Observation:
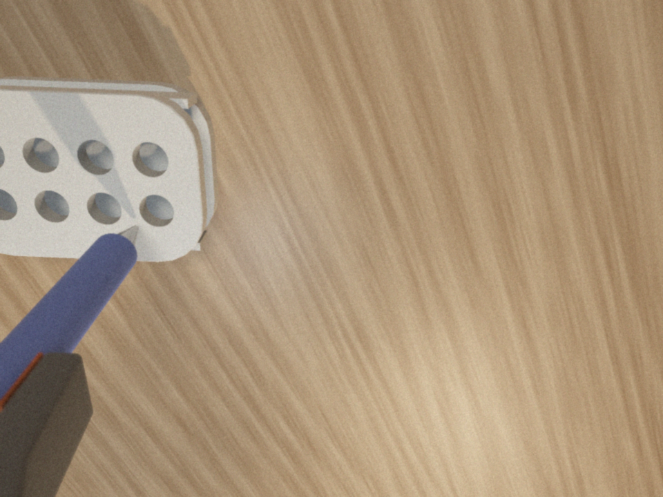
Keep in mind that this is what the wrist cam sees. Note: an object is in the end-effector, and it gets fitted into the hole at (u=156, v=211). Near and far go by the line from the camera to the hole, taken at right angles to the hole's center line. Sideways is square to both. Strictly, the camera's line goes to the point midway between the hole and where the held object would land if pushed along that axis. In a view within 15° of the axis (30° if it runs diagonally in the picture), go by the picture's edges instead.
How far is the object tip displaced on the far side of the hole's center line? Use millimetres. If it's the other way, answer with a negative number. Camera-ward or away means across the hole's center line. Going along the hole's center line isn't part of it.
8.2
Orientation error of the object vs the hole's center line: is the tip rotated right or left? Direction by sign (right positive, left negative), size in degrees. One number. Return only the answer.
-1
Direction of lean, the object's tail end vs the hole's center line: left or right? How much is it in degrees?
right, 1 degree
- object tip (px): (135, 227)
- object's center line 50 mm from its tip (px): (67, 311)
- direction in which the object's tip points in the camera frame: [0.00, -0.44, 0.90]
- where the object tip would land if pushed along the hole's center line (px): (138, 224)
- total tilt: 2 degrees
